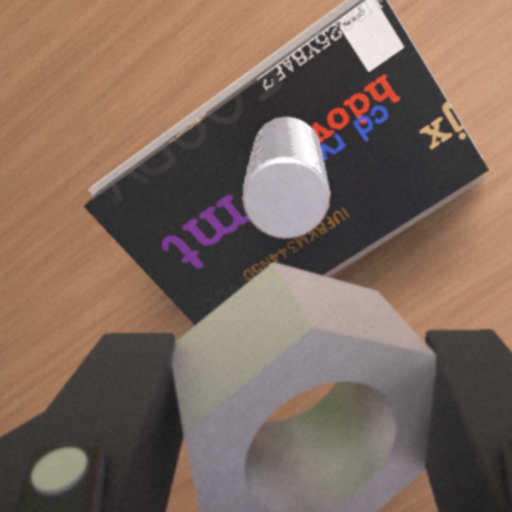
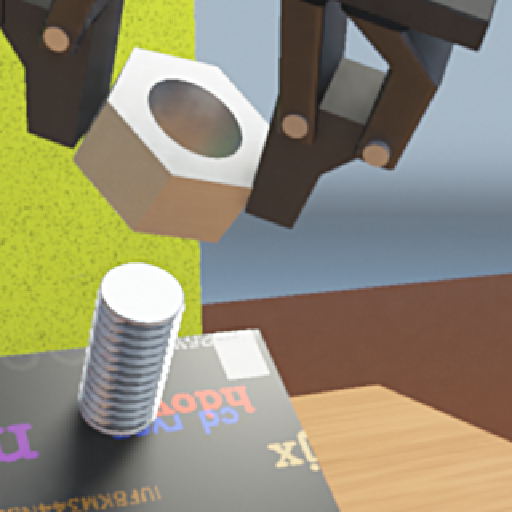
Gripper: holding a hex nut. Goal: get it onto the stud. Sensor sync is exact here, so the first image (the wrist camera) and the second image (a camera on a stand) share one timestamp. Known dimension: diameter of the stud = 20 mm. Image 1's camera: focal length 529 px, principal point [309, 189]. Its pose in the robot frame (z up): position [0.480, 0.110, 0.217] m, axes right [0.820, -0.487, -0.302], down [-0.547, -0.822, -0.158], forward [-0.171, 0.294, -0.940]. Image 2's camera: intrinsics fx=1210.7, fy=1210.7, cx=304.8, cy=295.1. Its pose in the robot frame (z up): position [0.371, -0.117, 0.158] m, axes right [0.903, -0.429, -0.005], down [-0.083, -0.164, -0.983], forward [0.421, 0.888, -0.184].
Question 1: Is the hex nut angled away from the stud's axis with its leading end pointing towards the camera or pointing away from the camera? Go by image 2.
away
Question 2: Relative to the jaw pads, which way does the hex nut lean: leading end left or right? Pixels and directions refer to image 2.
left
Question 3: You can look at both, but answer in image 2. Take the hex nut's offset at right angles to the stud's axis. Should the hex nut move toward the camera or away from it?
away
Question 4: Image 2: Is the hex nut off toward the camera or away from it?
toward
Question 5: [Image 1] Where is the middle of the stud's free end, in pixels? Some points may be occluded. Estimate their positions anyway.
[286, 200]
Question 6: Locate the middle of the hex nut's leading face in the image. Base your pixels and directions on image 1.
[284, 366]
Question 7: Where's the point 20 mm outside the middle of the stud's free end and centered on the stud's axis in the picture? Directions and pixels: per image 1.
[285, 240]
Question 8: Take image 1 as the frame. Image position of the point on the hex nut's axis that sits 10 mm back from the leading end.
[305, 411]
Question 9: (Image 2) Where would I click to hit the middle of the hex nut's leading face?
[156, 175]
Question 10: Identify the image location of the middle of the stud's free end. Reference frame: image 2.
[142, 291]
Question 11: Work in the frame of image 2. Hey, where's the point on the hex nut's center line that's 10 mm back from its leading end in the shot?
[179, 142]
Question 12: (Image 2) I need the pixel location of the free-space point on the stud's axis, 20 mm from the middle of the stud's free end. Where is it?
[156, 227]
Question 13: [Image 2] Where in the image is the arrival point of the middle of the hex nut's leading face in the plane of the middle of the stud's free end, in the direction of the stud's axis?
[125, 321]
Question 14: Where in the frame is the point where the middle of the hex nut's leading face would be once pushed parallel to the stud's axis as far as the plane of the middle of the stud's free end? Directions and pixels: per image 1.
[285, 244]
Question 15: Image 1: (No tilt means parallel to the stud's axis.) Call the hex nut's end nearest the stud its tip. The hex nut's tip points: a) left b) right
a
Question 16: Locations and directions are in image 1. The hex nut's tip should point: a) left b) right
b
